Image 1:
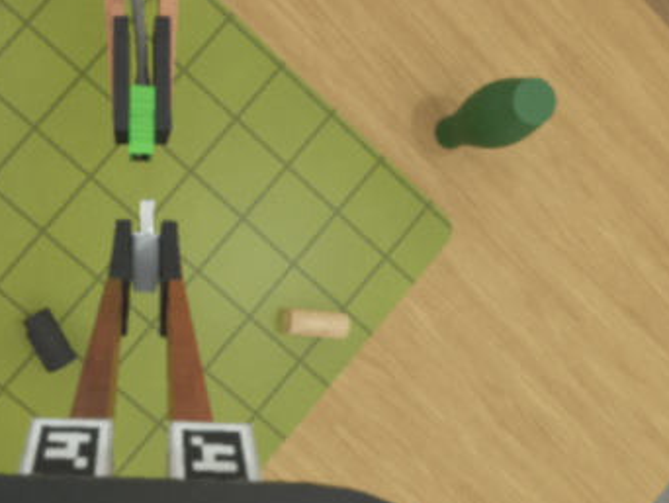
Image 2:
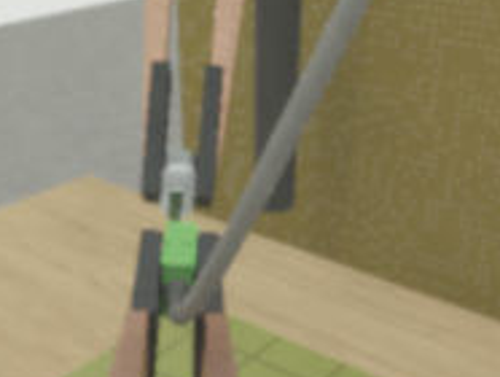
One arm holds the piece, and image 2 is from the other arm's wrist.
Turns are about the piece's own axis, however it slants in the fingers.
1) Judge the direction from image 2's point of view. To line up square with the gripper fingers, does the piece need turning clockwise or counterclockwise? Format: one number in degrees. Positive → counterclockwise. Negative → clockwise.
0.0
